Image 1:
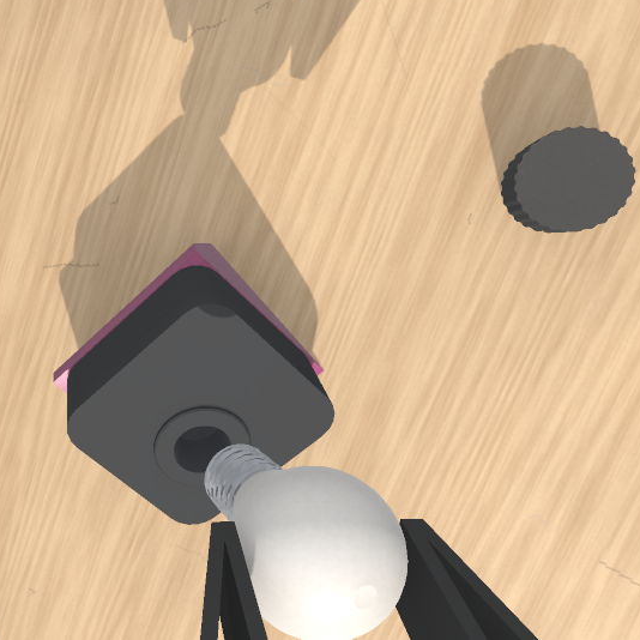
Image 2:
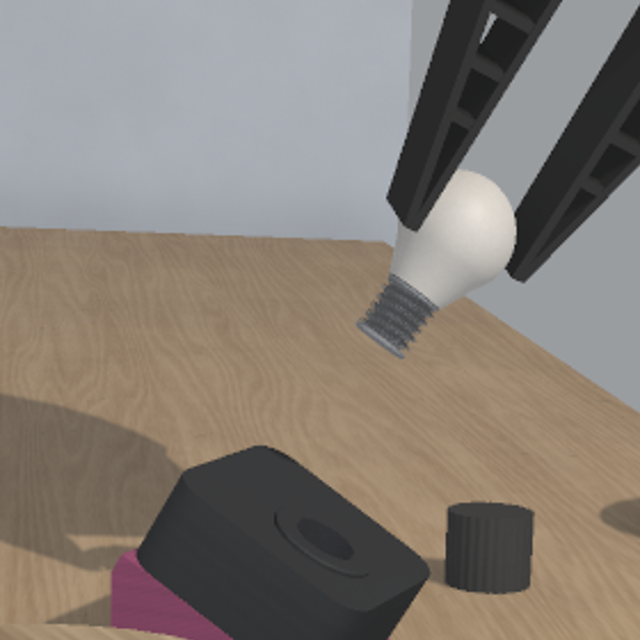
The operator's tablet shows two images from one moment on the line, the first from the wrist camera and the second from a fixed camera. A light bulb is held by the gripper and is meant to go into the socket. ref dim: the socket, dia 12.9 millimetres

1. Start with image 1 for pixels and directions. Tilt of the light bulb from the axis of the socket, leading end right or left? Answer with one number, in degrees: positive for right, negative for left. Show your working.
Leading end at (235, 475)
30 mm back along its center line: (332, 566)
If it were straight, that would be at (278, 620)
The difference has a component of 65.6 px right
At about 7.66 px/mm, that's 65.6 / 7.66 = 8.6 mm
Its back end leans asin(8.6 / 30) = 17° that way, so its leading end points left
So: -17
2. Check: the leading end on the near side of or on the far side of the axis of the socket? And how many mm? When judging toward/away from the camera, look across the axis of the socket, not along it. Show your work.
Image 1: leading end at (235, 475), socket at (202, 449)
Image 2: leading end at (378, 342), socket at (325, 538)
Let g be the gap along the axis, d the offset away from image 1's camera, and s the offset to the right in image 1
s ≈ 4.7 mm
In image 1 it looks 5.3 mm out along the axis: 0.62 g + 0.78 d - 0.02 s = 5.3
In image 2 it looks 37.6 mm out along the axis: 0.93 g - 0.25 d + 0.27 s = 37.6
Solving: g = 33.7 mm, d = -19.9 mm
So: Near side, 19.9 mm
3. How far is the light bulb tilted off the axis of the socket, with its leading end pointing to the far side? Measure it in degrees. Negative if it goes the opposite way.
12
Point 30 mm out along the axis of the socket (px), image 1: (227, 549)
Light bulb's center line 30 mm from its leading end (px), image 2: (468, 214)
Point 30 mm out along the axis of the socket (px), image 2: (404, 413)
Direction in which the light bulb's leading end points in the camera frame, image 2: [-0.58, 0.81, 0.08]
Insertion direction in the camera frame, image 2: [-0.53, 0.74, 0.42]
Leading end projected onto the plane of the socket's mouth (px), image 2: (293, 481)
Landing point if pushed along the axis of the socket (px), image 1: (204, 370)
